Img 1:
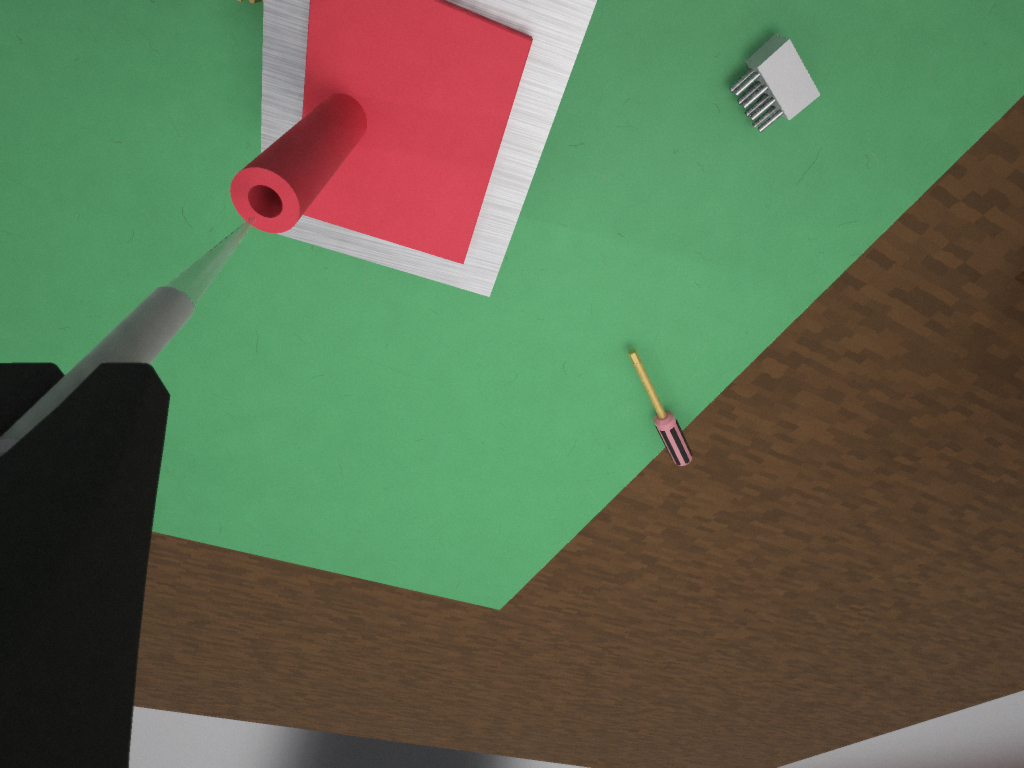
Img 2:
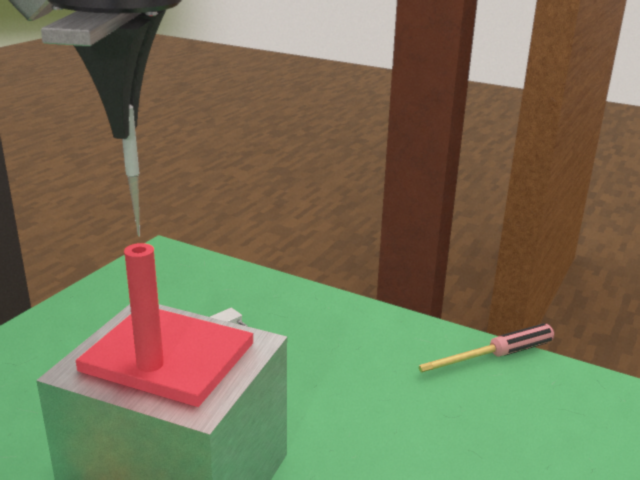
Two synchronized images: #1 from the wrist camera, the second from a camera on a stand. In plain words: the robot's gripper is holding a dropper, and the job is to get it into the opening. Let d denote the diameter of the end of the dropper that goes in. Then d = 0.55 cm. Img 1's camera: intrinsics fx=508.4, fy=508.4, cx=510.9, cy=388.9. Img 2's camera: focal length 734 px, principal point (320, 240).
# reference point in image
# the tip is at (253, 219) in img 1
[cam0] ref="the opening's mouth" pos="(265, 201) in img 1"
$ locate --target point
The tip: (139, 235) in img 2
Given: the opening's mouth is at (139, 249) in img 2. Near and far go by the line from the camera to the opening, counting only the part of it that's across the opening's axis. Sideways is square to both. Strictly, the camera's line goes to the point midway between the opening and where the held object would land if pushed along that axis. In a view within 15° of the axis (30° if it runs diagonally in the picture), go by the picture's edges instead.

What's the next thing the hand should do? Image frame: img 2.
It's lined up and straight, so guide it straight in.
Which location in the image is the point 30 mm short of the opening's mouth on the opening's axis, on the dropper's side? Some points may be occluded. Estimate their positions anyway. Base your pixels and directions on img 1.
(208, 262)
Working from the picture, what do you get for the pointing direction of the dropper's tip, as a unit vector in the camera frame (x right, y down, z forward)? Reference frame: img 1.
[0.00, -0.66, 0.75]
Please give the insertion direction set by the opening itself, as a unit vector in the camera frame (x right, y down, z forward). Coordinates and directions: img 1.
[0.00, -0.66, 0.75]
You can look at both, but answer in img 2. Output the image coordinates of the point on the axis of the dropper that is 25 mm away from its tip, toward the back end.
(134, 192)
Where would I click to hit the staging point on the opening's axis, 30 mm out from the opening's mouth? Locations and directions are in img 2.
(134, 198)
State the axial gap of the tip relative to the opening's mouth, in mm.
8.4
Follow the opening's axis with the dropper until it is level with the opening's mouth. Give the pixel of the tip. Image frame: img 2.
(140, 249)
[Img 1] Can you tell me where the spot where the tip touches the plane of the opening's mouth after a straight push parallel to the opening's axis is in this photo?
(266, 204)
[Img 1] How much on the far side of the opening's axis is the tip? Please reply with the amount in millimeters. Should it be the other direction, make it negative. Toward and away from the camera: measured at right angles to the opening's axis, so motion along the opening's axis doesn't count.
0.3
